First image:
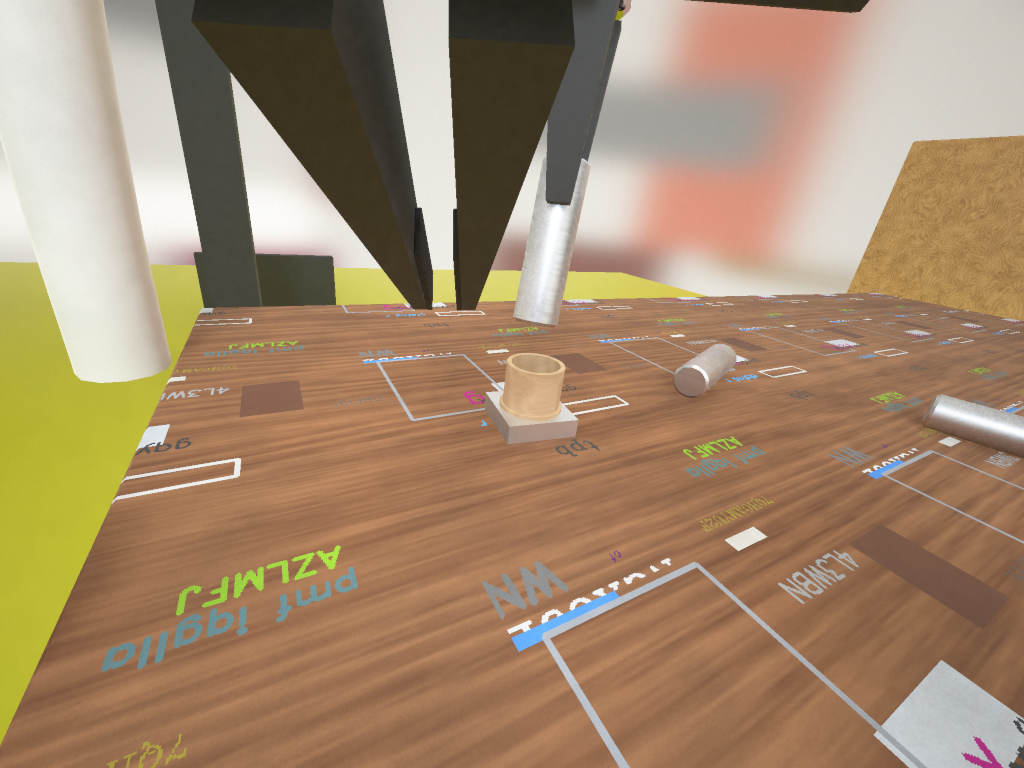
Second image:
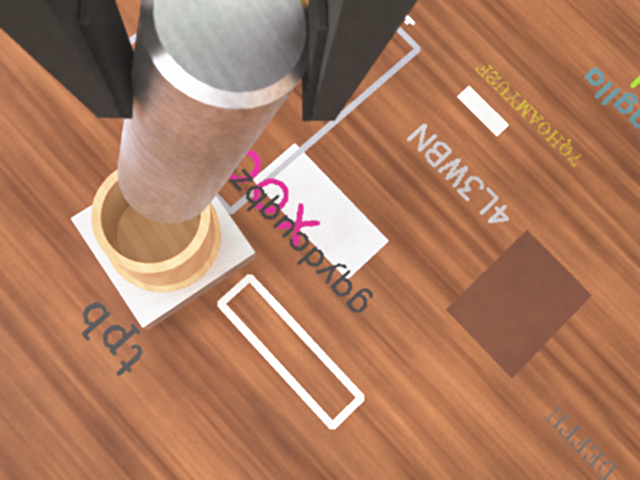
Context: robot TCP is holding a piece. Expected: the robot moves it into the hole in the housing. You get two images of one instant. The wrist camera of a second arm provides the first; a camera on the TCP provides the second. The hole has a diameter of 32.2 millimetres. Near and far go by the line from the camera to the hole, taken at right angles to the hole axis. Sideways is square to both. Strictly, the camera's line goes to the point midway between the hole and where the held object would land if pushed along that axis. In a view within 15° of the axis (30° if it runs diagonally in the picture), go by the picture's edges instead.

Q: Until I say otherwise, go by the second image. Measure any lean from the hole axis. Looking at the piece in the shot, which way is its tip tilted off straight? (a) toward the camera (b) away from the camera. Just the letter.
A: b

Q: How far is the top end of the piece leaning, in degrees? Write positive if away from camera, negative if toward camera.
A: -8°

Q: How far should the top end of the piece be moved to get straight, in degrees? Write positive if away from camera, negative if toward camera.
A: +8°

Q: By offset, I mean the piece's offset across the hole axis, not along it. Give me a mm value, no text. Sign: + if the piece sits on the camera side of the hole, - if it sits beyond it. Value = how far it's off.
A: -1.4

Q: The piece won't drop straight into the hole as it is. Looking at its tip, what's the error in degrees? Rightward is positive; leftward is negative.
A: -11°

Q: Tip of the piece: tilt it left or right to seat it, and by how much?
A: Right by 11°

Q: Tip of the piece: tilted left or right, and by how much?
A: Left by 11°

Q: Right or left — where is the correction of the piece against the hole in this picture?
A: Left
